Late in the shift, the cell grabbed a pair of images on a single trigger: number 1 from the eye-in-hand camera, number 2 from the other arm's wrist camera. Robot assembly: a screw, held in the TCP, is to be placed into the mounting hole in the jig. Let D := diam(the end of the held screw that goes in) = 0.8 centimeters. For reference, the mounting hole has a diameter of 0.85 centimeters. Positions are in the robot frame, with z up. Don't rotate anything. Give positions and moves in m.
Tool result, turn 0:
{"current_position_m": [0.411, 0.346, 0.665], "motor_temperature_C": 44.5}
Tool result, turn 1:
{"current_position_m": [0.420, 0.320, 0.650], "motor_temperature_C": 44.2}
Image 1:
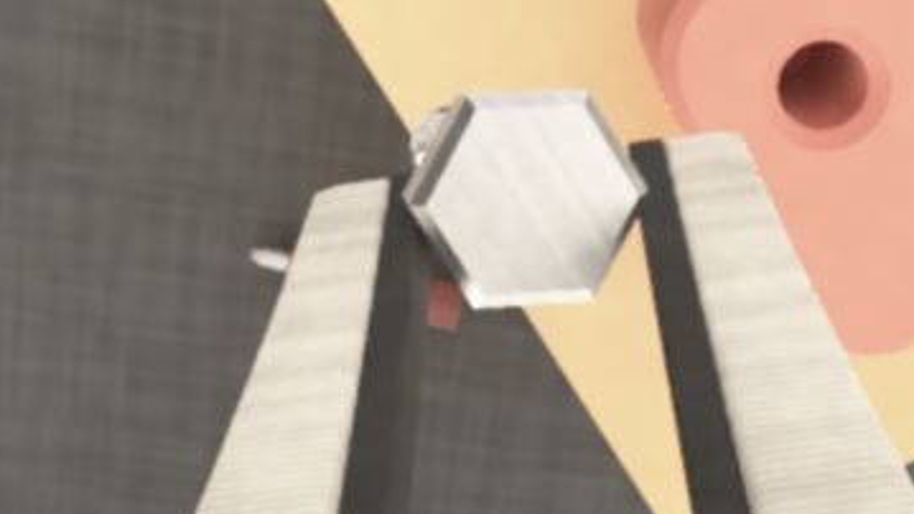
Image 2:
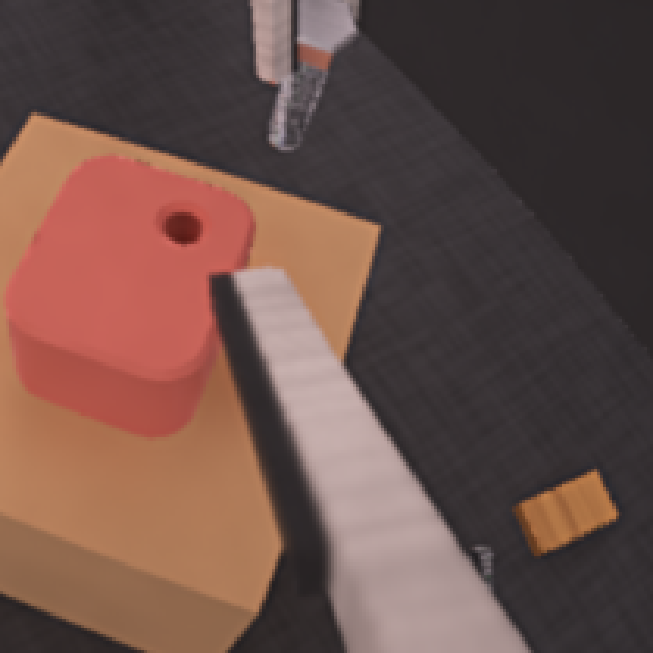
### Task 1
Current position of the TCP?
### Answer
[0.420, 0.320, 0.650]
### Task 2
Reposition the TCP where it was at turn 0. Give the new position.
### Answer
[0.411, 0.346, 0.665]
